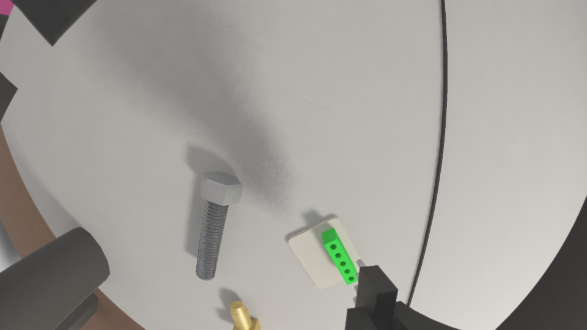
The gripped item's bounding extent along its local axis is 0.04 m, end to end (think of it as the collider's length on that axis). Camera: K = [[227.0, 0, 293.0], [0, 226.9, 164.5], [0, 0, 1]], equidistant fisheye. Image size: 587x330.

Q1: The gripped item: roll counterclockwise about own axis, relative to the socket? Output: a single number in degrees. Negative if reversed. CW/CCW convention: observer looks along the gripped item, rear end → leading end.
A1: -28
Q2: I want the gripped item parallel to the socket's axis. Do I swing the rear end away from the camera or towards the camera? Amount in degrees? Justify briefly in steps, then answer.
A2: If it were straight, the gripped item would be seen about 44° from end-on
It's seen about 35° from end-on
Its rear end leans 44 - 35 = 9° towards the camera, so its leading end points away from the camera
So: 9 degrees away
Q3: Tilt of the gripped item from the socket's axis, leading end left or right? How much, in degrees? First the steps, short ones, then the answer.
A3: Leading end at (356, 287)
30 mm back along its center line: (373, 318)
If it were straight, that would be at (368, 327)
The difference has a component of 6.5 px right
At about 2.26 px/mm, that's 6.5 / 2.26 = 2.9 mm
Its rear end leans asin(2.9 / 30) = 6° that way, so its leading end points left
So: 6 degrees left
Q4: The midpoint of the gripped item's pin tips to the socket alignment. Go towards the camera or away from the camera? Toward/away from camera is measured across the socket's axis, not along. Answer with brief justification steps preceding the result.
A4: Leading end at (356, 287), socket at (342, 263)
Gap along the axis ≈ 31.7 mm
Pushed straight in, it lands at (347, 256)
Its miss has a component of 5.7 px towards the camera
Scale that way ≈ 1.15 px/mm
Offset = 5.7 / 1.15 = 5.0 mm
So: away
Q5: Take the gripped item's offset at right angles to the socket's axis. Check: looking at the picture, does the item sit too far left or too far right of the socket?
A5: Too far right
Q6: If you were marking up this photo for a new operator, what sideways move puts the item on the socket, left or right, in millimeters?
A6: Left, 4.4 mm
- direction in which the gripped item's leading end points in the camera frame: [0.00, 0.00, 1.00]
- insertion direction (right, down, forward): [0.04, -0.19, 0.98]
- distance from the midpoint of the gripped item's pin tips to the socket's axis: 6.6 mm
